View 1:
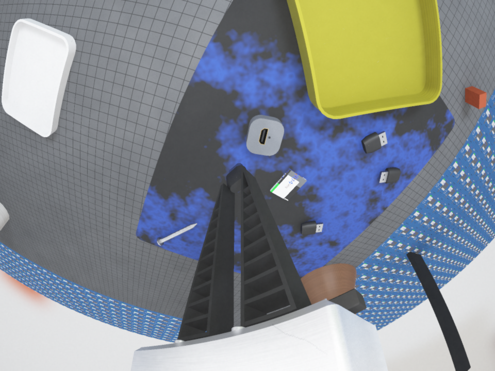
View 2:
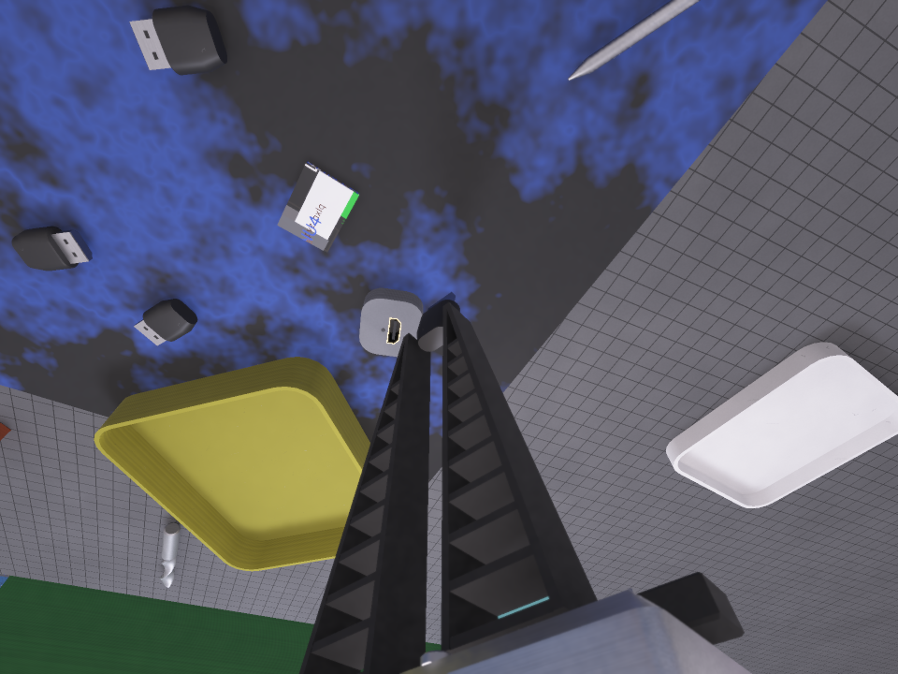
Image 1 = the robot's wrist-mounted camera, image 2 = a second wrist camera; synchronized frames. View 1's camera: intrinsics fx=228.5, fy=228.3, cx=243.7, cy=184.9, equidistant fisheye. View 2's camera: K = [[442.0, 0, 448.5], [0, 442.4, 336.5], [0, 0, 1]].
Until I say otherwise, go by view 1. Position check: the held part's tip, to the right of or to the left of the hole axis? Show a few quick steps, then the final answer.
Tip at (234, 168), hole at (263, 136)
Gap along the axis ≈ 13.1 mm
Pushed straight in, it lands at (235, 160)
Its miss has a component of 29.8 px left
Scale that way ≈ 1.14 px/mm
Offset = 29.8 / 1.14 = 26.1 mm
So: left
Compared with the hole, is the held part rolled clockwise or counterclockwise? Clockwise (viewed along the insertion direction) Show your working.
Across its tip, its midline runs from (229, 173) to (240, 163)
Matched to the hole, that would run from (233, 175) to (236, 161)
So it's rolled about 38° clockwise
So: clockwise
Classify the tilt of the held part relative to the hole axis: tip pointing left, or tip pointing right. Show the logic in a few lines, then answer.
Tip at (234, 168)
20 mm back along its center line: (237, 181)
If it were straight, that would be at (234, 181)
The difference has a component of 3.3 px right
At about 1.27 px/mm, that's 3.3 / 1.27 = 2.6 mm
Its tail end leans asin(2.6 / 20) = 7° that way, so its tip points left
So: left
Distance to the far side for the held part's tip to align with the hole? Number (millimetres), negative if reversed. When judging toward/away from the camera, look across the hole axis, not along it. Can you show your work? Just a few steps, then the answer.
View 1: tip at (234, 168), hole at (263, 136)
View 2: tip at (443, 303), hole at (394, 331)
Let g be the gap along the axis, d the offset away from view 1's camera, and s the offset to the right in view 1
s ≈ -26.2 mm
In view 1 it looks 21.4 mm out along the axis: 0.41 g + 0.9 d + 0.15 s = 21.4
In view 2 it looks -15.5 mm out along the axis: 0.58 g - 0.79 d + 0.22 s = -15.5
Solving: g = 13.3 mm, d = 22.1 mm
So: -22.1
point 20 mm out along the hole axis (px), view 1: (265, 146)
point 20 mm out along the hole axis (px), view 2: (390, 356)
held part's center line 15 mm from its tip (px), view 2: (438, 322)
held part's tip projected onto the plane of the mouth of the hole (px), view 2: (443, 288)
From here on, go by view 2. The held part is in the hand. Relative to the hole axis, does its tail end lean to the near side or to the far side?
far side
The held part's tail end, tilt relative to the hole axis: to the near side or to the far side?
far side
